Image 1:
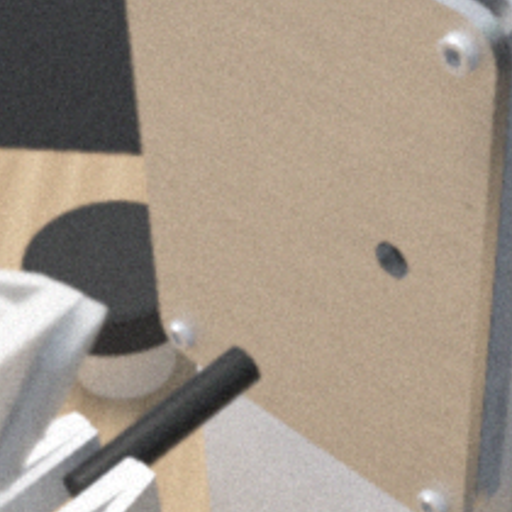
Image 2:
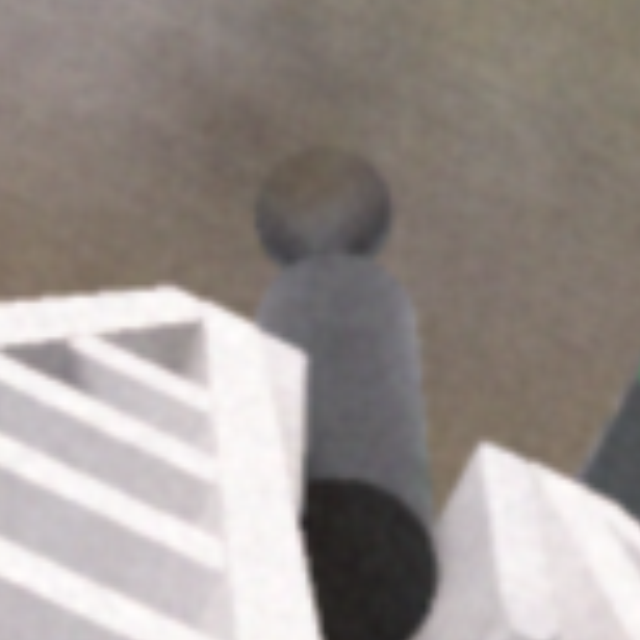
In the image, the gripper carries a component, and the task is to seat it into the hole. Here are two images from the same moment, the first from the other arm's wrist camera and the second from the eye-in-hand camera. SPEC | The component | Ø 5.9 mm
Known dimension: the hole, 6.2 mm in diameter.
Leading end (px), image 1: (245, 363)
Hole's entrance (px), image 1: (391, 260)
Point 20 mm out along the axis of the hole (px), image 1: (294, 335)
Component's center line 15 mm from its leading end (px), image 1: (162, 428)
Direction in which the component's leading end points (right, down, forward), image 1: [0.69, -0.57, 0.45]
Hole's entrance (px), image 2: (323, 215)
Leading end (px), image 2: (335, 331)
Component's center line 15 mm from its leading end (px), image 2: (336, 441)
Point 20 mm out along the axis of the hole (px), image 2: (348, 302)
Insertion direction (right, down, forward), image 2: [-0.05, -0.20, 0.98]
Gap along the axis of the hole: 28 mm
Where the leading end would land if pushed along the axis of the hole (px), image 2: (302, 201)
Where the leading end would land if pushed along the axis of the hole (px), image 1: (385, 256)

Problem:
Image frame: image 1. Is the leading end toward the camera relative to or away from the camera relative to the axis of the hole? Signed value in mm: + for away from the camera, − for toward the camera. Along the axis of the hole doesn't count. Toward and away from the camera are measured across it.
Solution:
1

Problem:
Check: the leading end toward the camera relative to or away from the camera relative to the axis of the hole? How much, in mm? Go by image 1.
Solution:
Away, 1 mm

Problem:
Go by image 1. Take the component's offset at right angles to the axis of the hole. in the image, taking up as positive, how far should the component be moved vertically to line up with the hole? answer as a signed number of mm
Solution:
-1 mm

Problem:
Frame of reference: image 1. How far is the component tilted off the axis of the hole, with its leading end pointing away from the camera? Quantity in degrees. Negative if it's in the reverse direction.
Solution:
-3.6

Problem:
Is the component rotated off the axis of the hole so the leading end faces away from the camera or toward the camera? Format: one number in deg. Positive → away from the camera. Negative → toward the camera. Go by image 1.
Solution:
-3.6

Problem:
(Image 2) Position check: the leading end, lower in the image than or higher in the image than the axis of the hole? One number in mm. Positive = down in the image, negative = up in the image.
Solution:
-1

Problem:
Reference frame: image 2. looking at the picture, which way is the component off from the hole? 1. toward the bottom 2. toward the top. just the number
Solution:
2
